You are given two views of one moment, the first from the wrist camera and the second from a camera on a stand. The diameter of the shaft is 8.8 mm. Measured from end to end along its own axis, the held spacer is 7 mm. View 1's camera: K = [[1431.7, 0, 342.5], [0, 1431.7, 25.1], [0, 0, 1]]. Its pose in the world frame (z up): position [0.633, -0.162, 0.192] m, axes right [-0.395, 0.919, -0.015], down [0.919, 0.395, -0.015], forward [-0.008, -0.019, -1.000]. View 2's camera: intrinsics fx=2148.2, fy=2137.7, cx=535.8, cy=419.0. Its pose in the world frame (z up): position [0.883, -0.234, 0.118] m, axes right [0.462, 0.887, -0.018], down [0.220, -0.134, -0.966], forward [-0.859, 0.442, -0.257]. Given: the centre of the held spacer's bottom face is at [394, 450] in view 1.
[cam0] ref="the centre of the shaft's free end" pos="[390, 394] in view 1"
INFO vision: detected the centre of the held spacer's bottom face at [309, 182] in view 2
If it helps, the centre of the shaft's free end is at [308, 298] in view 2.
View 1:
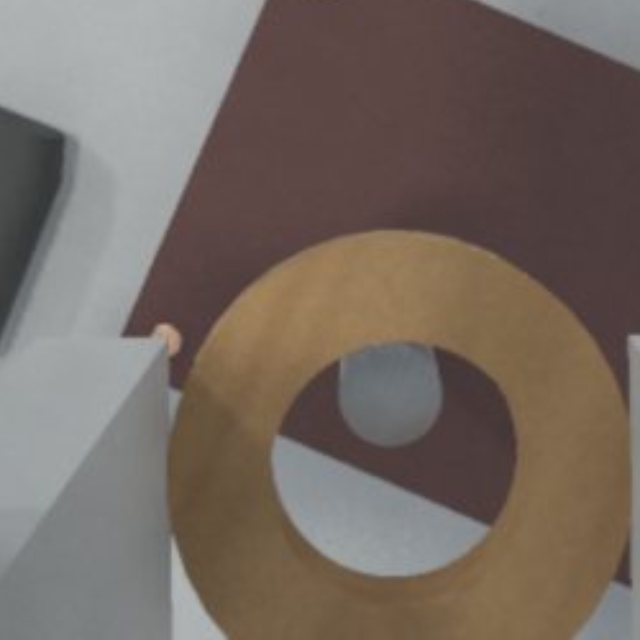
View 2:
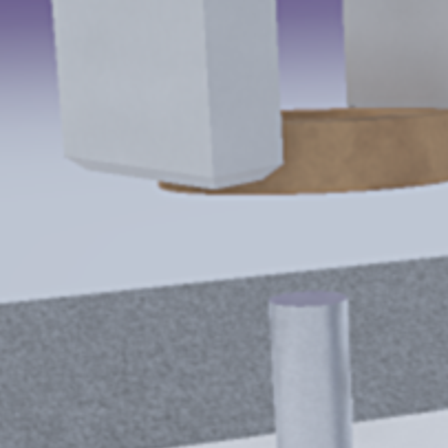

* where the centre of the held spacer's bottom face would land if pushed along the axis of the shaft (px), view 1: [391, 406]
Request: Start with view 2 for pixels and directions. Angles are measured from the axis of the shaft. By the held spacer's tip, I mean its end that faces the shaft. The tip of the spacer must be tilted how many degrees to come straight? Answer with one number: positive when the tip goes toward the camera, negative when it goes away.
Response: -4°
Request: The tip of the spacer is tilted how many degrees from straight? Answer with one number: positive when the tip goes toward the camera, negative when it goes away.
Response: +4°
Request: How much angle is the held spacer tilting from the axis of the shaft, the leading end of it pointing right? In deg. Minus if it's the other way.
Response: 0
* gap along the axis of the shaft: 13 mm
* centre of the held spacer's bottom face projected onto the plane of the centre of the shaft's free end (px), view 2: [315, 299]
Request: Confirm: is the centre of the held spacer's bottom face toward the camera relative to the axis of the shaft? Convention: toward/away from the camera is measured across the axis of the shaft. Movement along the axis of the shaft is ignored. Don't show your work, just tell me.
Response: yes
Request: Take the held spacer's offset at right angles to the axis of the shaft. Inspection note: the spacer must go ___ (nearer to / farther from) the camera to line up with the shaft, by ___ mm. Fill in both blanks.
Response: Farther from, 1 mm
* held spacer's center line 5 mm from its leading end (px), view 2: [307, 137]
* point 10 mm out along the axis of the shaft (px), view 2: [304, 211]
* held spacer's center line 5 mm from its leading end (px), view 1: [399, 466]
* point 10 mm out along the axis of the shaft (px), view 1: [392, 425]
